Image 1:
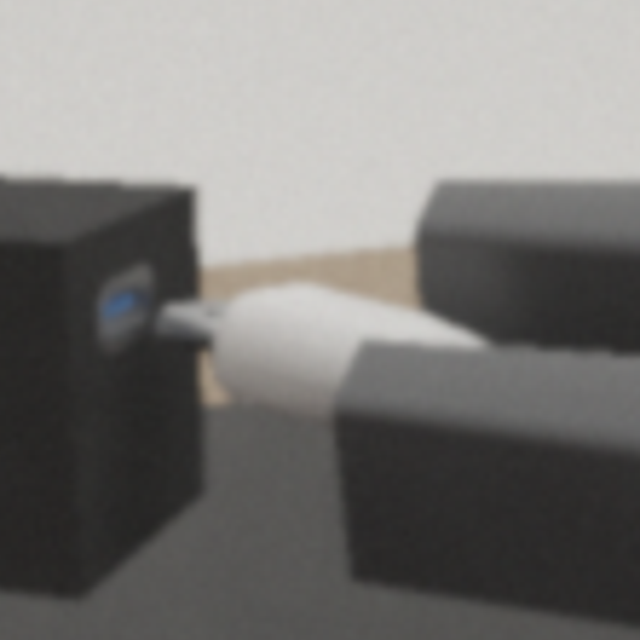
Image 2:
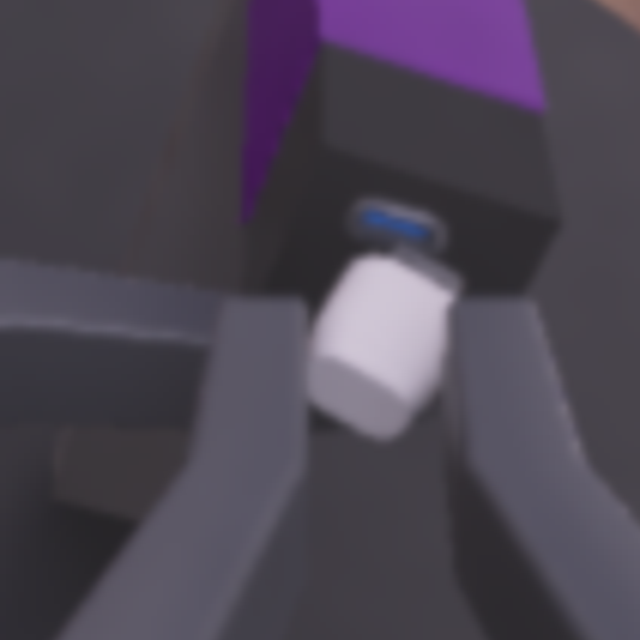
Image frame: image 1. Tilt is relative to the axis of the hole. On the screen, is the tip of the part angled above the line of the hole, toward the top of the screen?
Yes
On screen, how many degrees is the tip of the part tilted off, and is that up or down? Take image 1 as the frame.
9°, up
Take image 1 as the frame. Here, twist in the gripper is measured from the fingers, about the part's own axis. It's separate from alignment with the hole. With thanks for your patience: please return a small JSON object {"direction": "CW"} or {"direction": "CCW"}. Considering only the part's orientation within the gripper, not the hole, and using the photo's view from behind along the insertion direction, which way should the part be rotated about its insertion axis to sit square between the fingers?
{"direction": "CCW"}
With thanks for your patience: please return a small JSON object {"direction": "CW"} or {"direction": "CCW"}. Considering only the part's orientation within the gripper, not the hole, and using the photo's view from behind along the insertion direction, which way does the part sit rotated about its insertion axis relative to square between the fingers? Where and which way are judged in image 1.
{"direction": "CW"}
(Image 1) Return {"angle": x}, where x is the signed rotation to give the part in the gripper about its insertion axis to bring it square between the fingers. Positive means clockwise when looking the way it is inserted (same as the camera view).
{"angle": -24}
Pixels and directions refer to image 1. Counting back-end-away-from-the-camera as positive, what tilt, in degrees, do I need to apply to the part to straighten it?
17 degrees
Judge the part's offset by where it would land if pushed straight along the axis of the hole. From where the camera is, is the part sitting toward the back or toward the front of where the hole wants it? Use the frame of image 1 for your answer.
back
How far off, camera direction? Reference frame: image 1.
3.9 mm too far from the camera.
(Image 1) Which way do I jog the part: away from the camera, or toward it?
toward
